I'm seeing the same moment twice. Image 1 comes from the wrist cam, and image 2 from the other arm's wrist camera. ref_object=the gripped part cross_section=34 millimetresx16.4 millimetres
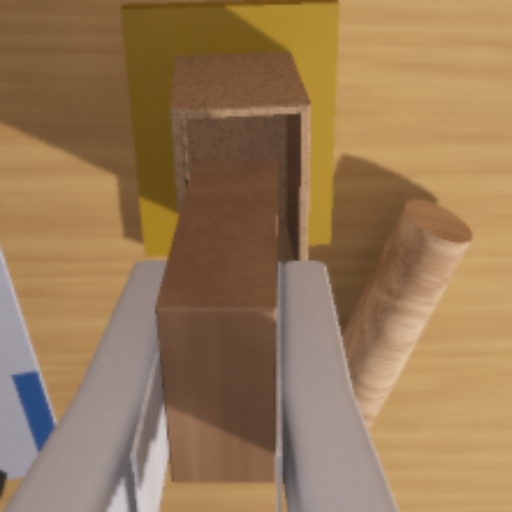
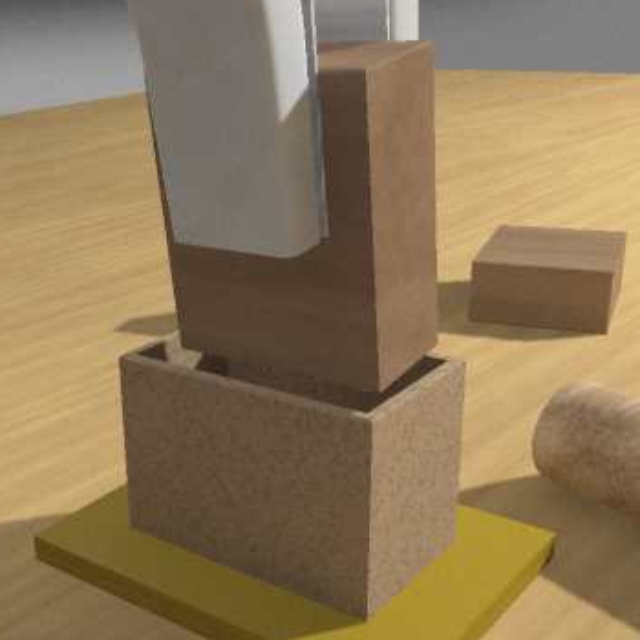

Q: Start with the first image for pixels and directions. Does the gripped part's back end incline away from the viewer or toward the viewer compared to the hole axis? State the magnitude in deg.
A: Toward, 1°

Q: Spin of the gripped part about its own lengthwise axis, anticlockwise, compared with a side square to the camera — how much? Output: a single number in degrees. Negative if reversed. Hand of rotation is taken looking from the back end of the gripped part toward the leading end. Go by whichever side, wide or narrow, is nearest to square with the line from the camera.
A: +6

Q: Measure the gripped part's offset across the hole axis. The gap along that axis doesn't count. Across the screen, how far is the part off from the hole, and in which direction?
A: 2 mm to the left

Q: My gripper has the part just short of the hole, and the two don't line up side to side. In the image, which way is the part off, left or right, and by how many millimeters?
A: Left, 2 mm

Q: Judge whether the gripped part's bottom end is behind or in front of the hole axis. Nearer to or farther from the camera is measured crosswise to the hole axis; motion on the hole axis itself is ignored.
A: Behind

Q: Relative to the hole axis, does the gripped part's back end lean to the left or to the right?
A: Left

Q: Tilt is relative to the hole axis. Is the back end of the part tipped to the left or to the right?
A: left
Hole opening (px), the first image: x=244, y=206
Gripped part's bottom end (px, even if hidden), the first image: x=237, y=231
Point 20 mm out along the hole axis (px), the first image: x=251, y=268
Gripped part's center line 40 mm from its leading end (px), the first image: x=221, y=390
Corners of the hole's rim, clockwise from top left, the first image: x=180, y=119, x=301, y=113, x=299, y=282, x=192, y=290
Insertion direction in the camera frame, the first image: [-0.12, -0.39, 0.91]
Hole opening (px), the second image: x=287, y=357
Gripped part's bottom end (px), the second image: x=305, y=348
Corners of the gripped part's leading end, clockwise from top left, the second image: x=185, y=349, x=245, y=311, x=433, y=347, x=378, y=393
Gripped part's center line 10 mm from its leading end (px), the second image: x=300, y=285
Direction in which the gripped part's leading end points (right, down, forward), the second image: [0.14, 0.89, 0.44]
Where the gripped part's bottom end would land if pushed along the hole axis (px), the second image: x=305, y=365
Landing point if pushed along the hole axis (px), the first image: x=237, y=224

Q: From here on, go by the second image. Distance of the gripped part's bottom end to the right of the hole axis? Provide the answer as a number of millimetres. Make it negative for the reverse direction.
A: +3

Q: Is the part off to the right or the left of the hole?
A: It's off to the right.
